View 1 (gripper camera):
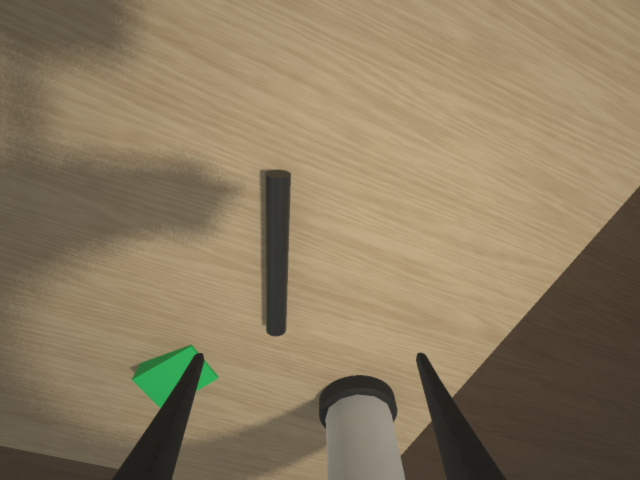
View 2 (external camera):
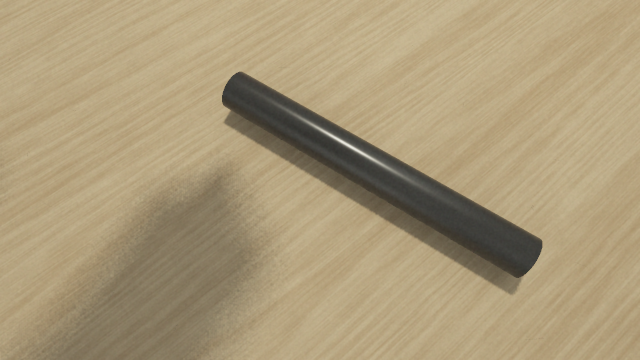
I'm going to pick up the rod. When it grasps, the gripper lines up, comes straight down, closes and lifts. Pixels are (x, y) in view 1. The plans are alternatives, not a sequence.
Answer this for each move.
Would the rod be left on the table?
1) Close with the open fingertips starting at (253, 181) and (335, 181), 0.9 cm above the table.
No
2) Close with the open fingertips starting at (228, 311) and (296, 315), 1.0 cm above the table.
No
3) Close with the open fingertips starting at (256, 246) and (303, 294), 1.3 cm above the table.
Yes
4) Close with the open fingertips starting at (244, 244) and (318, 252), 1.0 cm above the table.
No
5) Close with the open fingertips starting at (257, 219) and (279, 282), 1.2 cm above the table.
Yes
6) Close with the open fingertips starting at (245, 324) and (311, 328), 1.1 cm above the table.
No
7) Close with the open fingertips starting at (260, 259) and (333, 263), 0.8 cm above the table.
No
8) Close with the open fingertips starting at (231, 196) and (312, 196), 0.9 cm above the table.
No
